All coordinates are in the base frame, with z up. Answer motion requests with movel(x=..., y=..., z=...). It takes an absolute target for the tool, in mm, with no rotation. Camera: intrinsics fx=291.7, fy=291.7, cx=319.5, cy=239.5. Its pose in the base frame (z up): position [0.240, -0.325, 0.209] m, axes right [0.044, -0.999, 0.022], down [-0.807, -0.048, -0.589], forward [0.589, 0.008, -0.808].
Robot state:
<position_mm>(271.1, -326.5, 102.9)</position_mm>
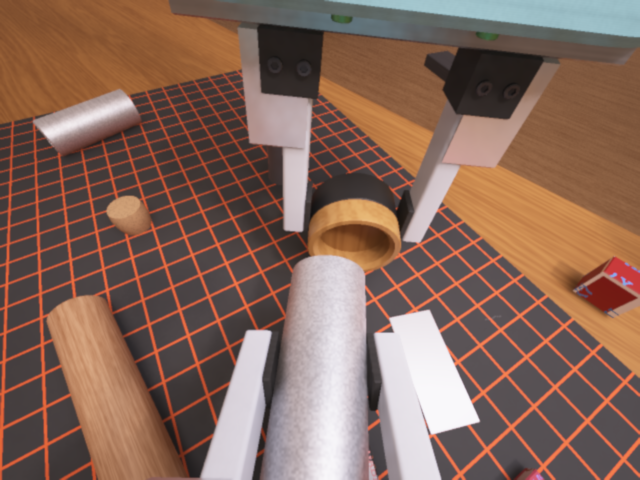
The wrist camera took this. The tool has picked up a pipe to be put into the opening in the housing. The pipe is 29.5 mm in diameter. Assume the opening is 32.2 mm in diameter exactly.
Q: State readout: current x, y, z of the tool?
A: (271.1, -326.5, 102.9)

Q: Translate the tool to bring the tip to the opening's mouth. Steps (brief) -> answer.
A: Now at (271.1, -326.5, 102.9)
Move by (15.1, -10.9, -2.3)
x: 271.1 + 15.1 = 286.2
y: -326.5 - 10.9 = -337.4
z: 102.9 - 2.3 = 100.6
Answer: movel(x=286.2, y=-337.4, z=100.6)
